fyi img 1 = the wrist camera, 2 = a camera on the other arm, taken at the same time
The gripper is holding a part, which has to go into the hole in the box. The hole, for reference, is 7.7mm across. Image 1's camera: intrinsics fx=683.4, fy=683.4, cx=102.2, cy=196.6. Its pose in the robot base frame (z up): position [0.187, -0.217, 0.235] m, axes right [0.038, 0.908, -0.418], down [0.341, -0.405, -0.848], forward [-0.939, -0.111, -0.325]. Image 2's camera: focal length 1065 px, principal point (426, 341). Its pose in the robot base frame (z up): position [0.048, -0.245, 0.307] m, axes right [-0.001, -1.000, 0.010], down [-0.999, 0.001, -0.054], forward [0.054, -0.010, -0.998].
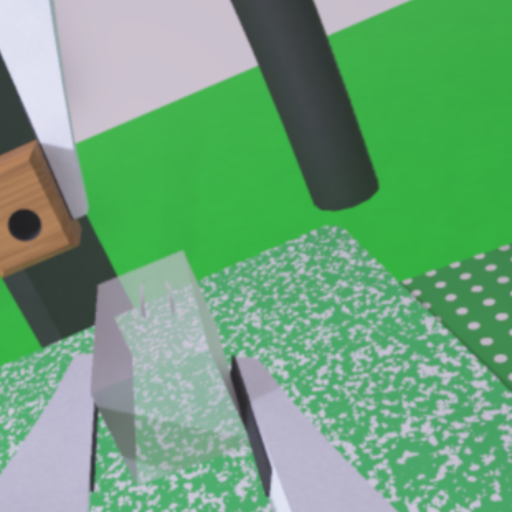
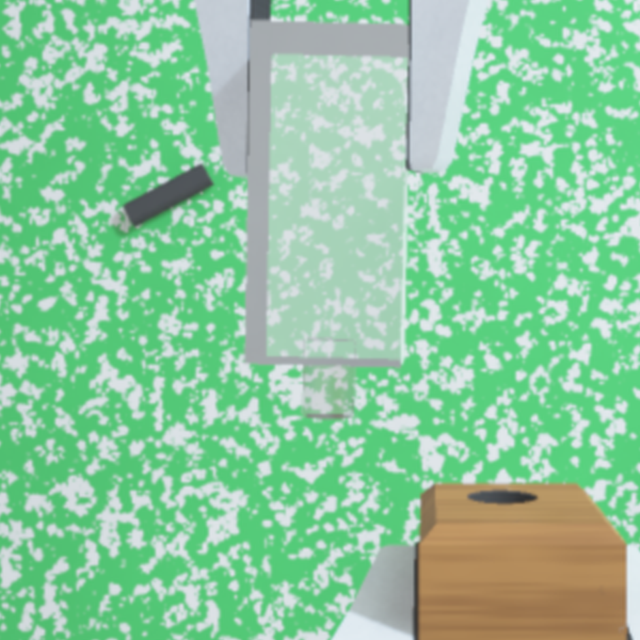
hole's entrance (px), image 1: (24, 225)
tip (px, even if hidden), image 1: (155, 290)
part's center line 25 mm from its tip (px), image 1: (161, 341)
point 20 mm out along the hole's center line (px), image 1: (13, 253)
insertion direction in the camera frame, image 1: [0.01, -0.25, 0.97]
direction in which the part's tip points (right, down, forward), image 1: [0.02, -0.27, 0.96]
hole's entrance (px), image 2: (502, 496)
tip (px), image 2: (328, 416)
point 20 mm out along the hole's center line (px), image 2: (503, 321)
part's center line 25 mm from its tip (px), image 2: (331, 233)
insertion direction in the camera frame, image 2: [0.00, 1.00, 0.05]
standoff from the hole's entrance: 6.1 mm
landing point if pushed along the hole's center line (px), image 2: (328, 460)
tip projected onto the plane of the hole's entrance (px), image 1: (153, 280)

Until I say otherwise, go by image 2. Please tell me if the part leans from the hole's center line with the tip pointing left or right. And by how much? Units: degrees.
1° left

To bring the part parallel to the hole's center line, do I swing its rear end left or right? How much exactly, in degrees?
1° left

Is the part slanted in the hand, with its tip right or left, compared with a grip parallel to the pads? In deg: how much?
0°

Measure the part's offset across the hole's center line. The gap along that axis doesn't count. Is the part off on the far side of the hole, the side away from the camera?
Yes

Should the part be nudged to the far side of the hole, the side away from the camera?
No

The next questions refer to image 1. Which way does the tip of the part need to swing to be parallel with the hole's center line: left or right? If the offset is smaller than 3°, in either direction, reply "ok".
ok

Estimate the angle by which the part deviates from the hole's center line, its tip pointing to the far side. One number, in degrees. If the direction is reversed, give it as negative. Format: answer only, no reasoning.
-1
